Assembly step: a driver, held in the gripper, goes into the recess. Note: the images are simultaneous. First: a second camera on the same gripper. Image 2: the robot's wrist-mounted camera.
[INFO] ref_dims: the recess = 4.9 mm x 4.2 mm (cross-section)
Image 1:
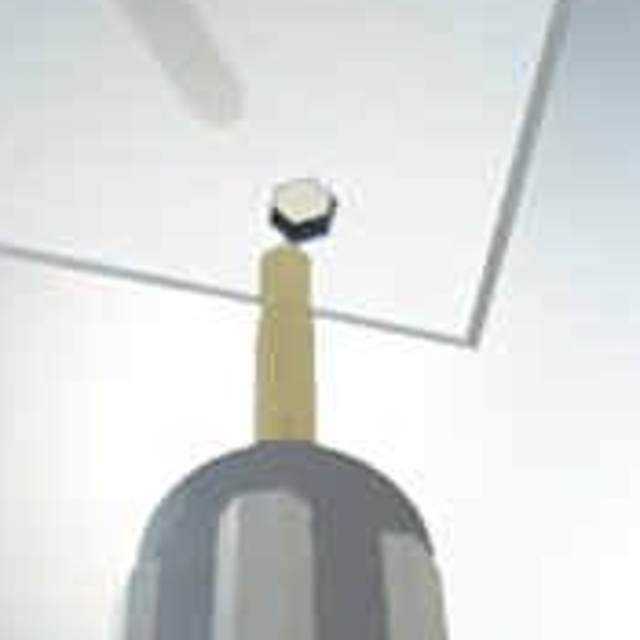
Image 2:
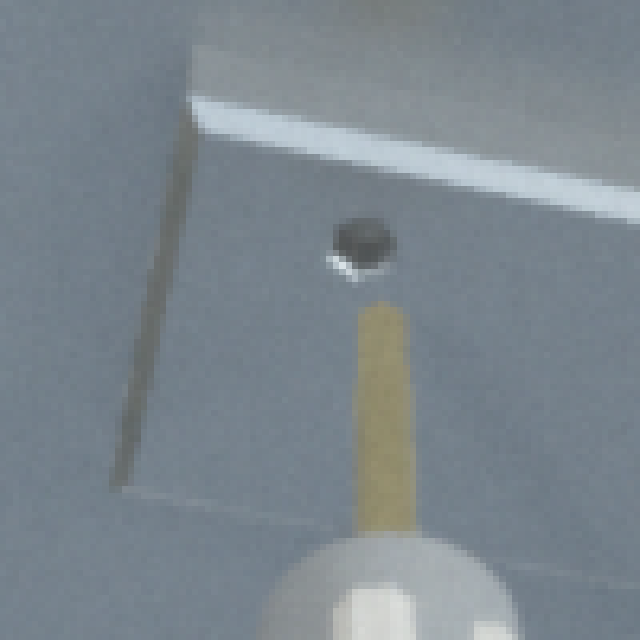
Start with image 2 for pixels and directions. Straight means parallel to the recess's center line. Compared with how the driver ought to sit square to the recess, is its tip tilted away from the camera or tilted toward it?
Away from the camera
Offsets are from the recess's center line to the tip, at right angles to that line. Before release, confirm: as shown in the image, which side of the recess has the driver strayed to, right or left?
Right
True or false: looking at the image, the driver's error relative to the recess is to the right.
True
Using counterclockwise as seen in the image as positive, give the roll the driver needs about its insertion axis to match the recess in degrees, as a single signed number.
-13
